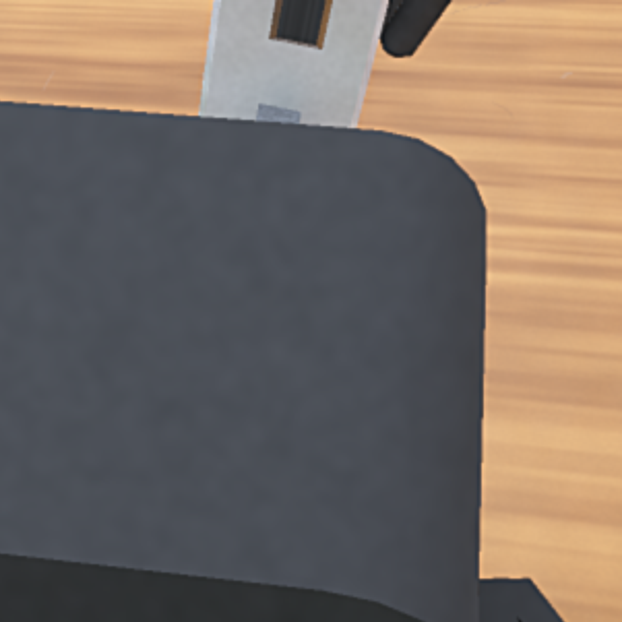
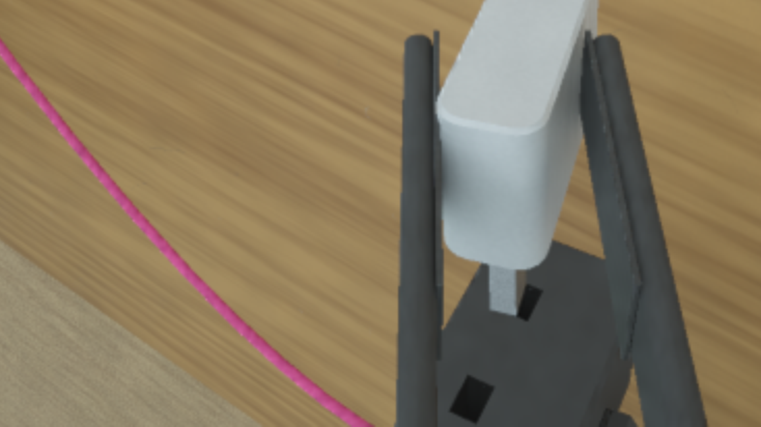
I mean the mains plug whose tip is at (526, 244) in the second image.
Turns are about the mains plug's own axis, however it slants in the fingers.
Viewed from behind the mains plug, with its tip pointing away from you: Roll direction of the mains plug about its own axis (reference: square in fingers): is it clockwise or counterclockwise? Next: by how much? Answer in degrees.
19° clockwise
